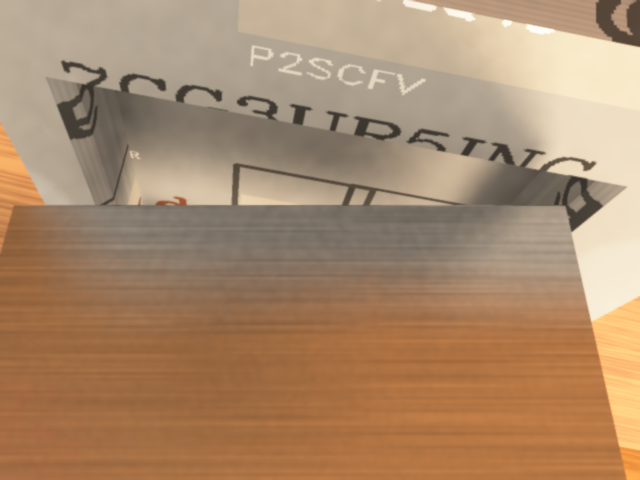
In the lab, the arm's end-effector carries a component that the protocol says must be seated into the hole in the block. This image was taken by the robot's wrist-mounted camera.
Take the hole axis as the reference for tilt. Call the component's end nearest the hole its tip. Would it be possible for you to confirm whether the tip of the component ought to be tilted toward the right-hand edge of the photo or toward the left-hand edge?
It ought to be tilted toward the right-hand edge.

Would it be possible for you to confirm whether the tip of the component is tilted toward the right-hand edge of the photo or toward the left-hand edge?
It is tilted toward the left-hand edge.

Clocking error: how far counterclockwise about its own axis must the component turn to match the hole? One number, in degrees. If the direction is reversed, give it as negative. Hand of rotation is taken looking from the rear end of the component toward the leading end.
-8.3

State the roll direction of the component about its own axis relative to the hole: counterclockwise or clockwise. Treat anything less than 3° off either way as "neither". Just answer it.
Counterclockwise

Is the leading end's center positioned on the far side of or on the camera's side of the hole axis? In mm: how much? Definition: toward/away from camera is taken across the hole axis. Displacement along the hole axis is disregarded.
0 mm

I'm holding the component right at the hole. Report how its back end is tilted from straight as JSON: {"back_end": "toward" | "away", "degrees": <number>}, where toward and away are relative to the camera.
{"back_end": "toward", "degrees": 10.3}

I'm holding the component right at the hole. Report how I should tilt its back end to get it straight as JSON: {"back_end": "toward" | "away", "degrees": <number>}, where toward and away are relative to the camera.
{"back_end": "away", "degrees": 10.3}

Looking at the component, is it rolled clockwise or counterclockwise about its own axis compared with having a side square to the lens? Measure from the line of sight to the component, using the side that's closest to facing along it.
Counterclockwise
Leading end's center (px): (297, 323)
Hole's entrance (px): (310, 241)
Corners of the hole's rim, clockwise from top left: (68, 91), (601, 191), (445, 325), (131, 271)
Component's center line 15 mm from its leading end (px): (295, 426)
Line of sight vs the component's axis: 64.4°
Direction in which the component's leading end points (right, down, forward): [0.00, -0.85, 0.53]
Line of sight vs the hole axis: 67.8°
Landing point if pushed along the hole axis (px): (309, 240)
